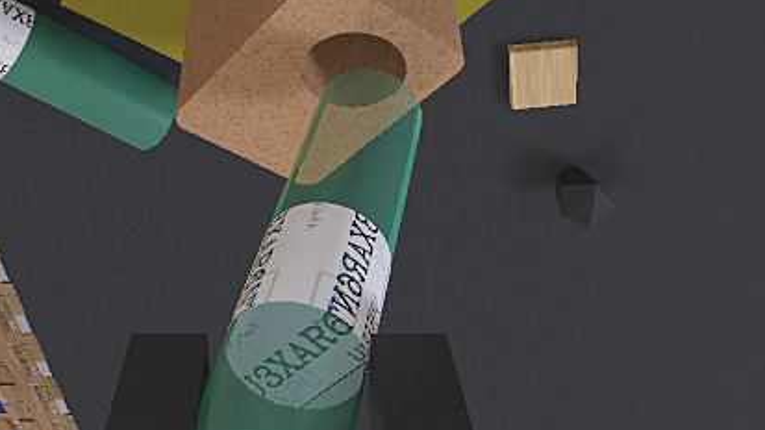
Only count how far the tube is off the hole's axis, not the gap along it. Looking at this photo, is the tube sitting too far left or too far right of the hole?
It's sitting too far right.
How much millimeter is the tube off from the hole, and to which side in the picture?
3.7 mm to the right
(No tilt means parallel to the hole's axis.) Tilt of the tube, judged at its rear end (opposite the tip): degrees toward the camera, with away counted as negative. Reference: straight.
18°
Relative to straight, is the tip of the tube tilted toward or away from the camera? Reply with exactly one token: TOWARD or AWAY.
AWAY
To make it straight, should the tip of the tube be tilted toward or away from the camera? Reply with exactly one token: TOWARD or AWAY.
TOWARD
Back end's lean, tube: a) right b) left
b
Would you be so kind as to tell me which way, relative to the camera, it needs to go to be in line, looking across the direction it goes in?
Toward the camera
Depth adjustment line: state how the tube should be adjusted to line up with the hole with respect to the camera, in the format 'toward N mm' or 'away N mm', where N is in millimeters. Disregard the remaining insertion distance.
toward 2.1 mm
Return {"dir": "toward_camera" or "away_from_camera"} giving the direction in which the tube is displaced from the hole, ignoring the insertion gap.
{"dir": "away_from_camera"}
